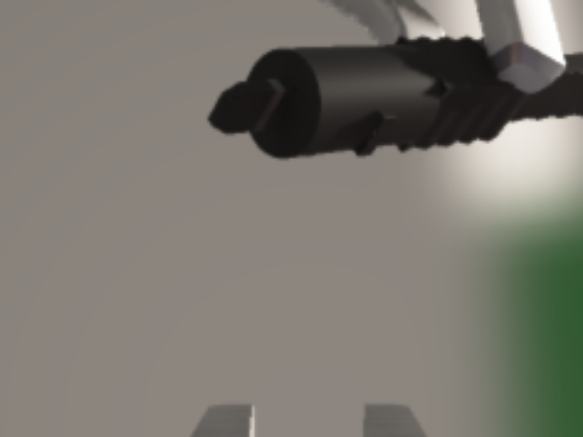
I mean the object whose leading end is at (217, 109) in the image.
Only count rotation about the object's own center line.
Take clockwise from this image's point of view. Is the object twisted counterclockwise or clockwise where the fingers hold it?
Counterclockwise
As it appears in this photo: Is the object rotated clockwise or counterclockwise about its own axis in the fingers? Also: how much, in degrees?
Counterclockwise, 20 deg
